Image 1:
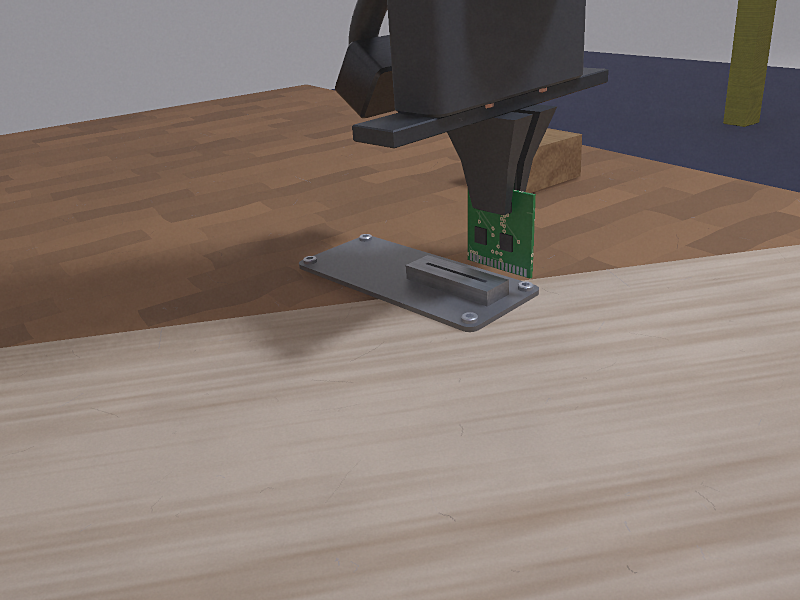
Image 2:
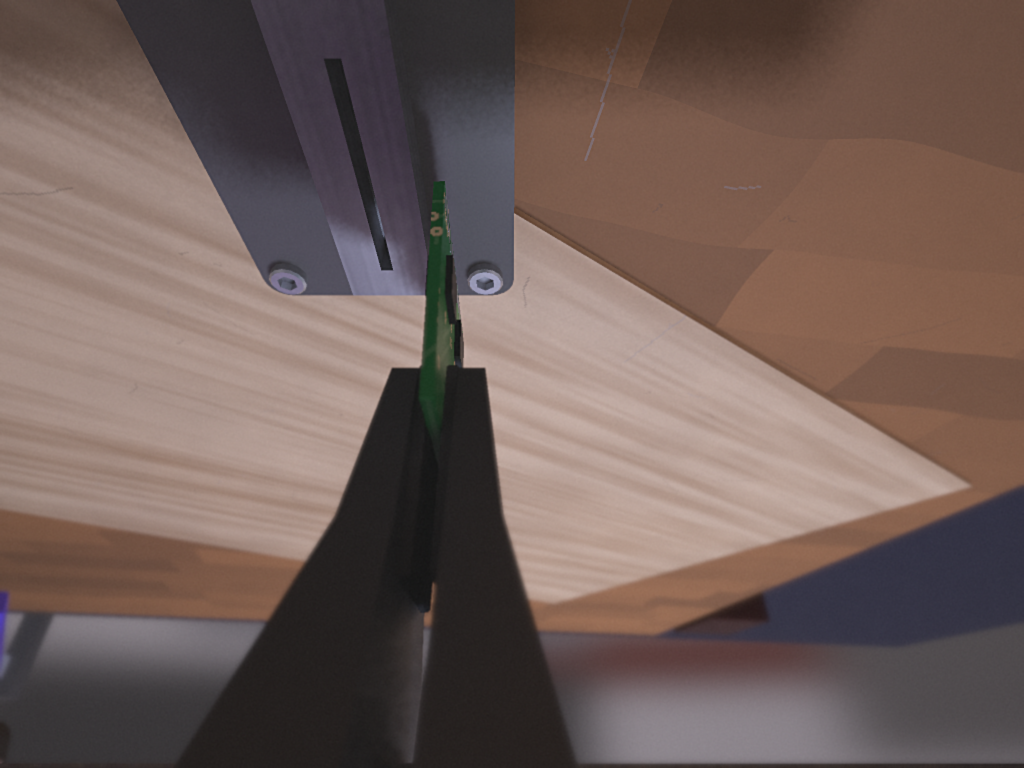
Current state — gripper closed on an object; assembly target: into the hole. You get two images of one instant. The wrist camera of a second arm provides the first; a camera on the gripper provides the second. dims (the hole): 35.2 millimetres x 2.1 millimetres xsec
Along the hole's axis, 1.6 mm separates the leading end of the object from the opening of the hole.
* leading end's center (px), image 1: (498, 268)
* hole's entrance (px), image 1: (455, 272)
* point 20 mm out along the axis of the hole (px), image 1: (453, 229)
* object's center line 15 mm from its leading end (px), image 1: (499, 236)
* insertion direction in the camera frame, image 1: [0.07, 0.90, 0.43]
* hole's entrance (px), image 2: (364, 183)
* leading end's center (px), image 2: (450, 268)
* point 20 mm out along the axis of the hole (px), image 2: (341, 282)
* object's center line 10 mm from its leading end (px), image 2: (449, 313)
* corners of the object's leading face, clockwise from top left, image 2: (433, 180), (444, 180), (463, 332), (454, 332)
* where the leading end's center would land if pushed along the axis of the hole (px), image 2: (451, 261)
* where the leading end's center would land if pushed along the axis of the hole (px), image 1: (498, 272)

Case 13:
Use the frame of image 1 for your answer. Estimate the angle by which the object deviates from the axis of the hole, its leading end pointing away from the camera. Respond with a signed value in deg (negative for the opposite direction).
-1

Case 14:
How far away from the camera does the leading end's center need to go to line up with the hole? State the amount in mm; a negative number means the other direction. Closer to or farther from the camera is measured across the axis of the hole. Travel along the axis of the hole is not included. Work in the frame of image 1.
1

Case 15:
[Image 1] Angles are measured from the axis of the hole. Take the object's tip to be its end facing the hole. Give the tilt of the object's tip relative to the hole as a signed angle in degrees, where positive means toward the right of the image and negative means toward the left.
-2°

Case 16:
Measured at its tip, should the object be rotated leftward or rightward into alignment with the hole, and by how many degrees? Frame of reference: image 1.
Rightward, 2°

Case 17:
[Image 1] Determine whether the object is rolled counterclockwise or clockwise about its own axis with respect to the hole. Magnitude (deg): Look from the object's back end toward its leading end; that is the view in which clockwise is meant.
0°

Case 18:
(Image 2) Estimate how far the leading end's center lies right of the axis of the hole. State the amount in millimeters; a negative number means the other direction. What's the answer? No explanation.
15

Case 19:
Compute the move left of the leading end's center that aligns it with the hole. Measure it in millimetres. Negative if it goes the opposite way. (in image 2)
15
